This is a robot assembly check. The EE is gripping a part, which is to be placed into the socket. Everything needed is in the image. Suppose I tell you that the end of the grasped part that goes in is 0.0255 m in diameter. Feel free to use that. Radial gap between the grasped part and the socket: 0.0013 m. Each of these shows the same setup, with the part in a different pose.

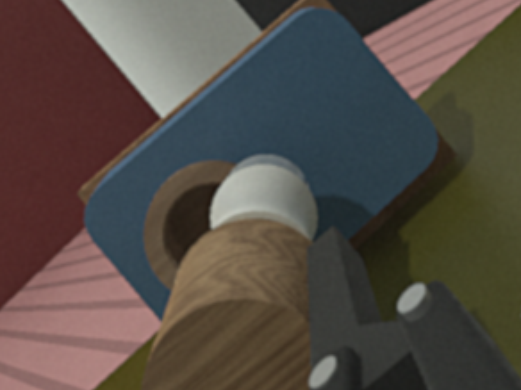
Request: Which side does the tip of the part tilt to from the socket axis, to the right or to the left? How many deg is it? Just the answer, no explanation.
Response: 6 degrees right

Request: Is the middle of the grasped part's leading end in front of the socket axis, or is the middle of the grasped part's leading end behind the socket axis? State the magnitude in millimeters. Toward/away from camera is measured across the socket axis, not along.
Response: 12.5 mm in front
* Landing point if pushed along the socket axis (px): (264, 186)

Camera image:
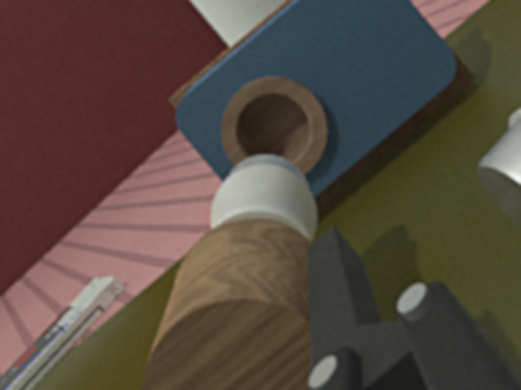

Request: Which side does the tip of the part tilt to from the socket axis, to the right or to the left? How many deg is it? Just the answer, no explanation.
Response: 0 degrees

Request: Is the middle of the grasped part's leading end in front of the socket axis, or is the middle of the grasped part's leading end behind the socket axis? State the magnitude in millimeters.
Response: 0.0 mm
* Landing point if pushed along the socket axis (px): (274, 131)

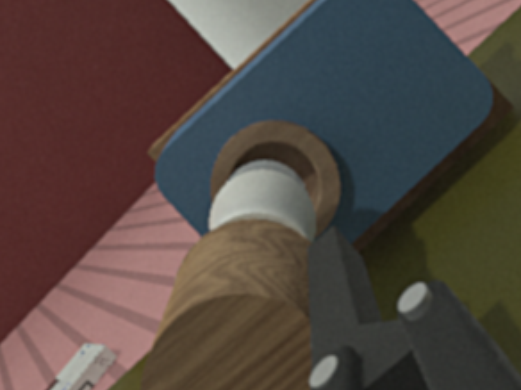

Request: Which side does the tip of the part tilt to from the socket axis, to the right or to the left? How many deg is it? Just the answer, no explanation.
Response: 0 degrees

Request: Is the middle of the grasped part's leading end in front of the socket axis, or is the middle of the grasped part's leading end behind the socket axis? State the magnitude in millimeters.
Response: 1.8 mm in front
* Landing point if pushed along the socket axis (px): (267, 181)

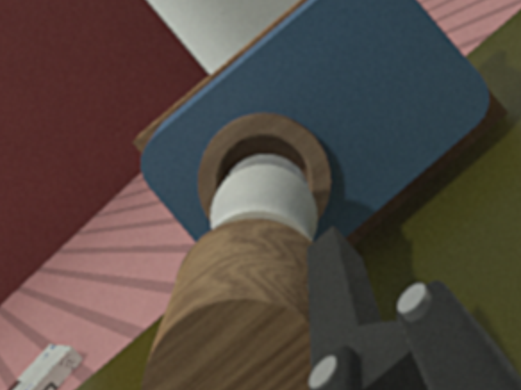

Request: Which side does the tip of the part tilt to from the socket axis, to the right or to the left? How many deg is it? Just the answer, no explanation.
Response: 2 degrees right

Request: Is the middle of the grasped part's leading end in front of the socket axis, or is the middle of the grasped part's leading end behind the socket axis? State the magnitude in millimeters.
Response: 0.1 mm in front
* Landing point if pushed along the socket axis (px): (266, 181)

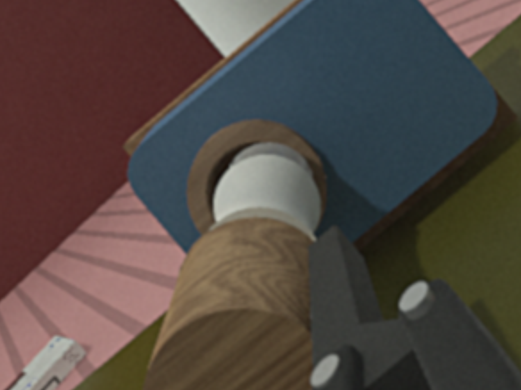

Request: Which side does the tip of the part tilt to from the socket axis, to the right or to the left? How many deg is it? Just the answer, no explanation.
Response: 0 degrees

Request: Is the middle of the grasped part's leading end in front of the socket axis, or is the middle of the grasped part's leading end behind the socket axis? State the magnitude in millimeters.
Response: 3.9 mm in front
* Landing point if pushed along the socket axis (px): (270, 180)

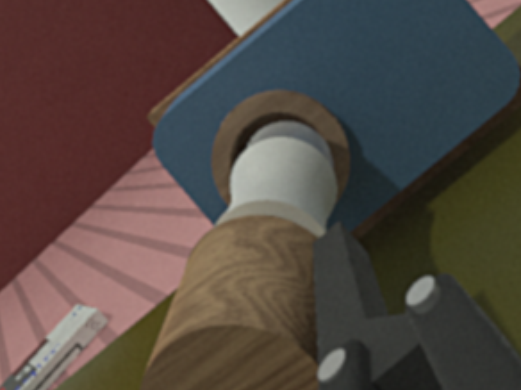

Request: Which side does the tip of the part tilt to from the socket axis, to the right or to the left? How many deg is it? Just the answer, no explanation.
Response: 3 degrees right

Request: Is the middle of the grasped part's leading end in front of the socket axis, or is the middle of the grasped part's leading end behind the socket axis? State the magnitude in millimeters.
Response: 2.3 mm in front
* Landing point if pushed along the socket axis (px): (289, 154)

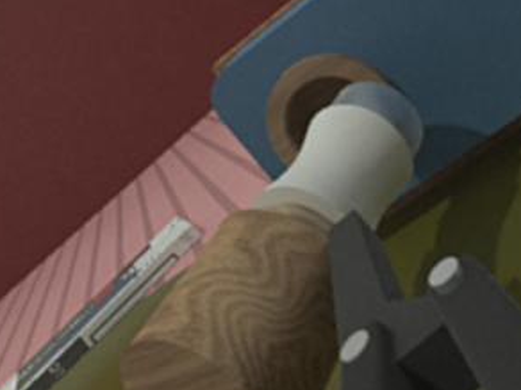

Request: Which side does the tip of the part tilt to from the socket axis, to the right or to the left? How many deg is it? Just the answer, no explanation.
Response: 12 degrees right

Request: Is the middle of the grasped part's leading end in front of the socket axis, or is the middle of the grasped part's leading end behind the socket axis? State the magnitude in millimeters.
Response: 10.7 mm in front
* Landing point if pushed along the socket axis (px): (381, 102)

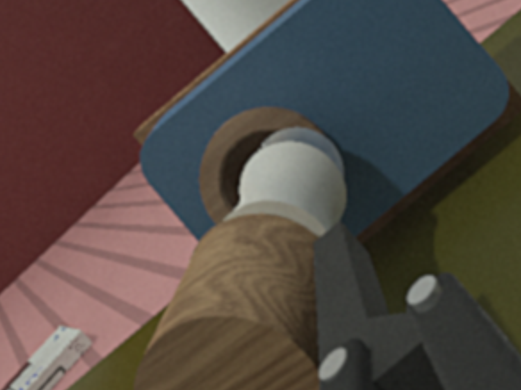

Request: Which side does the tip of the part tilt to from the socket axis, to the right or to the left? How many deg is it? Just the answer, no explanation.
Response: 8 degrees right

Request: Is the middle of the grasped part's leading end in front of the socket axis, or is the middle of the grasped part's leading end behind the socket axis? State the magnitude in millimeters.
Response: 4.9 mm in front
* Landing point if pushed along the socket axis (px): (299, 163)
